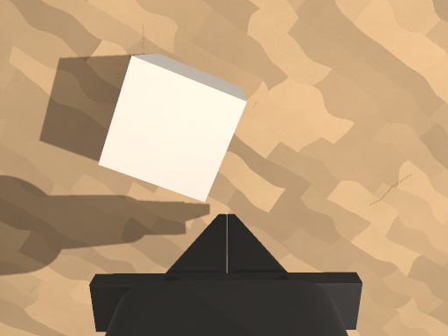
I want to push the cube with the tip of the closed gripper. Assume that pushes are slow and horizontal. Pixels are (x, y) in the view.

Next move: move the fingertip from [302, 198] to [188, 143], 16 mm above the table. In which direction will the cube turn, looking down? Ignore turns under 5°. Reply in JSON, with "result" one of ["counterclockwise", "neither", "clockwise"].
{"result": "clockwise"}
